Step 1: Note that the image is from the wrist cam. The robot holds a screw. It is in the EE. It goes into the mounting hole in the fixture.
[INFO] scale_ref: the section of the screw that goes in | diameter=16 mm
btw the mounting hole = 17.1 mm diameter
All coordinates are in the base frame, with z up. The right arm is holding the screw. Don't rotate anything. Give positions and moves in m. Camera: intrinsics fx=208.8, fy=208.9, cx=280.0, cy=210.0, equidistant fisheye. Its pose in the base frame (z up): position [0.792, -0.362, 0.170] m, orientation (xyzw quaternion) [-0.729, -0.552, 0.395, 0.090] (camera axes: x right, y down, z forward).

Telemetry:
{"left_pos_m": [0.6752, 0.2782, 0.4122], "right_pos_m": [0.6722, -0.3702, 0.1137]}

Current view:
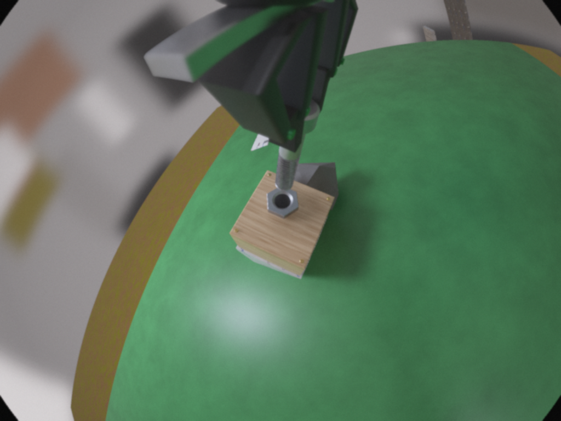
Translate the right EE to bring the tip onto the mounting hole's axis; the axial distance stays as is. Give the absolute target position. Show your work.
Now at [0.6722, -0.3702, 0.1137]
Move by [-0.0005, -0.0006, 0.0005]
x: 0.6722 - 0.0005 = 0.6717
y: -0.3702 - 0.0006 = -0.3708
z: 0.1137 + 0.0005 = 0.1142
Final answer: [0.6717, -0.3708, 0.1142]

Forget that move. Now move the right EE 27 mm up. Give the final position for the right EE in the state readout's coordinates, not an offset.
[0.6722, -0.3702, 0.1407]
